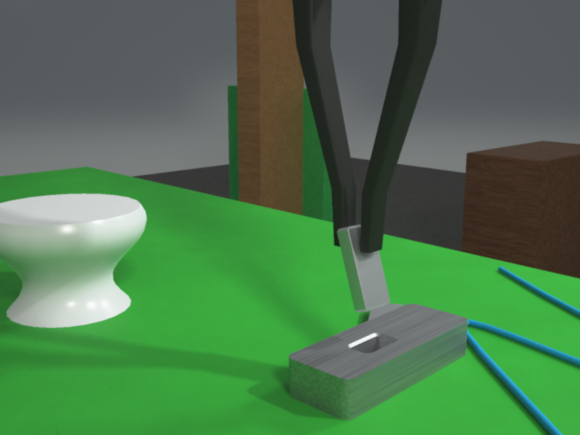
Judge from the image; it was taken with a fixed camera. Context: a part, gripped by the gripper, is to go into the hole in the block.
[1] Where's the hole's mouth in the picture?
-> (372, 342)
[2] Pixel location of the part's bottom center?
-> (373, 308)
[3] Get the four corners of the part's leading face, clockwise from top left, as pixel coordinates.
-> (356, 312), (379, 305), (389, 303), (366, 311)
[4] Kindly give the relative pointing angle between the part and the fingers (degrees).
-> 20
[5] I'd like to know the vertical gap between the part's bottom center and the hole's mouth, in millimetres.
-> 16.9
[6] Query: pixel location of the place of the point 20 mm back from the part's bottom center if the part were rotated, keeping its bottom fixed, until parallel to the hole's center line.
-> (374, 259)
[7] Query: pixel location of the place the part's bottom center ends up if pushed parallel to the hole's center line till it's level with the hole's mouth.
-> (372, 347)
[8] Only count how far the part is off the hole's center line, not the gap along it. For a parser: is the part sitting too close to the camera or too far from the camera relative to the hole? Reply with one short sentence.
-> It is too close to the camera.
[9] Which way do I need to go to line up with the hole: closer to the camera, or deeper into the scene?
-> Deeper into the scene.
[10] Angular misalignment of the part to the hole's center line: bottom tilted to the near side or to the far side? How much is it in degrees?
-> 14° to the near side
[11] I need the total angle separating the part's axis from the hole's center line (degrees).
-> 20
